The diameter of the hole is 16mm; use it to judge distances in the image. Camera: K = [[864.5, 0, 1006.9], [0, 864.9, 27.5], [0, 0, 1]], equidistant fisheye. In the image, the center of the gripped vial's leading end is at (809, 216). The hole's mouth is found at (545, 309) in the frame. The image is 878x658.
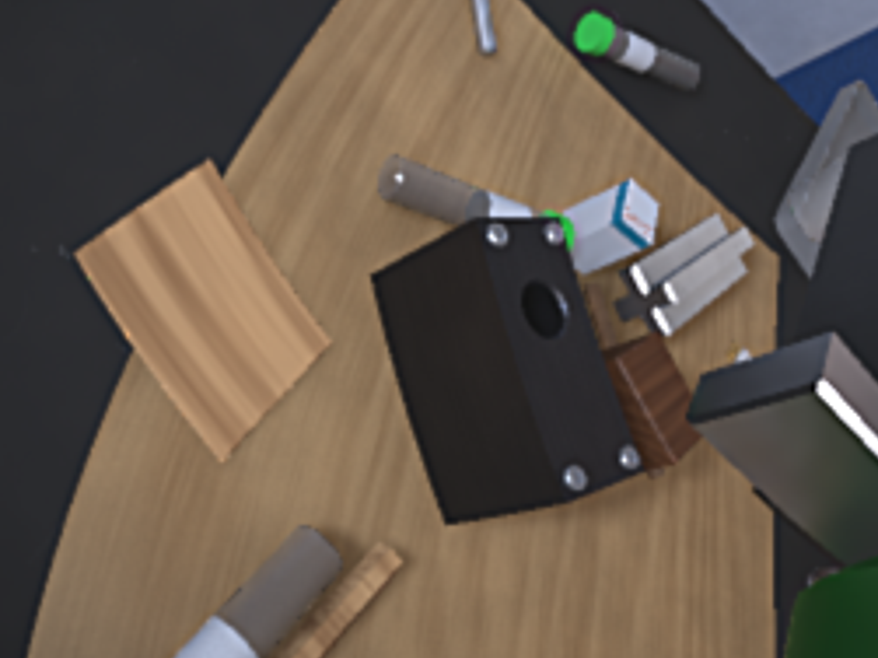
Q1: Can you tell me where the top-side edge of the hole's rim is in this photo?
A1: (533, 282)
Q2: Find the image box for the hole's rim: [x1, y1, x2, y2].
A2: [523, 281, 566, 337]
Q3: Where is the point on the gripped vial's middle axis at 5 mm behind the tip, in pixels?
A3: (825, 206)
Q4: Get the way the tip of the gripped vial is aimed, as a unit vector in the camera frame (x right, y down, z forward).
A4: [-0.83, 0.53, 0.21]
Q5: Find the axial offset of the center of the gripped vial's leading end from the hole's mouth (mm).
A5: 87.2 mm
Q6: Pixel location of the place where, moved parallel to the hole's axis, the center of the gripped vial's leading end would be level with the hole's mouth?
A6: (558, 320)
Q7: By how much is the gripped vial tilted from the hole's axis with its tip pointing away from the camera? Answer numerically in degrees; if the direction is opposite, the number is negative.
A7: 4
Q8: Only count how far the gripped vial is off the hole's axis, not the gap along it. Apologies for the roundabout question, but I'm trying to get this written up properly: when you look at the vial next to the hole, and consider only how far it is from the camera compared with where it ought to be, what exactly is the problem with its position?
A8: It's too far from the camera
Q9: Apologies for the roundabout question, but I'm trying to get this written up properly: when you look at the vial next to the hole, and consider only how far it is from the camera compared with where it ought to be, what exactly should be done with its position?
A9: Move it closer to the camera
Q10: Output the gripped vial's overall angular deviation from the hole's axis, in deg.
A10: 8°
